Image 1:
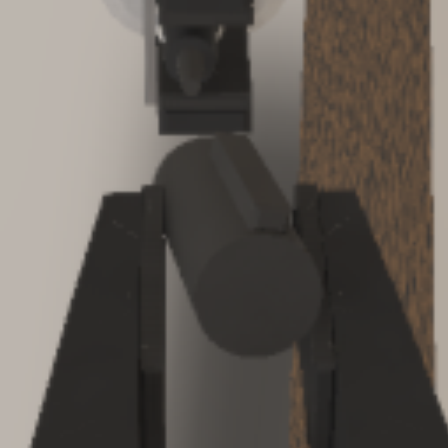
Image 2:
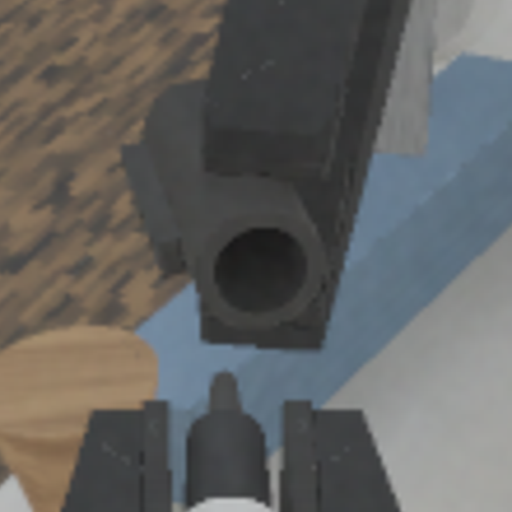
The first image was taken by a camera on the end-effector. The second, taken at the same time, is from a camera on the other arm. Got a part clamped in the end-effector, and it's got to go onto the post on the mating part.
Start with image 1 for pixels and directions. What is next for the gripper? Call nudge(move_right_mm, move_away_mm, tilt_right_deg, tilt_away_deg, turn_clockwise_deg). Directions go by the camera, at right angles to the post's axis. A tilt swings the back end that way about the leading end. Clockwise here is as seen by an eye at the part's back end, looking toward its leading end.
nudge(-1.2, -3.6, -8, 9, 0)
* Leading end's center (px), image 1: [206, 189]
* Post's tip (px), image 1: [191, 88]
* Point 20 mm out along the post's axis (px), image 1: [193, 166]
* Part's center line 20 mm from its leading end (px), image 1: [237, 253]
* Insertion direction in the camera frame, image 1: [-0.01, -0.42, 0.91]
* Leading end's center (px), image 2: [260, 270]
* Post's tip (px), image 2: [223, 381]
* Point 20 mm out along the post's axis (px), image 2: [218, 245]
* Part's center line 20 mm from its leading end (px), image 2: [220, 179]
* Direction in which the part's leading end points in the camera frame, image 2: [0.16, 0.44, -0.88]
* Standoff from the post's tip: 1.8 cm
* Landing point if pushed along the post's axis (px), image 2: [268, 394]
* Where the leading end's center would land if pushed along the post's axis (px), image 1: [203, 116]
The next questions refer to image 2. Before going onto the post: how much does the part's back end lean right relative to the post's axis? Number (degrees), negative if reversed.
-9
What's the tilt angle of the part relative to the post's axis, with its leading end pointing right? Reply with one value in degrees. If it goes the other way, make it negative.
9
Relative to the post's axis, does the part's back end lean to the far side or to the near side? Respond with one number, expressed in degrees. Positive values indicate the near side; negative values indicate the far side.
-7
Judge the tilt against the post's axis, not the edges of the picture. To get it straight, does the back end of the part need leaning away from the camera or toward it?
Toward the camera
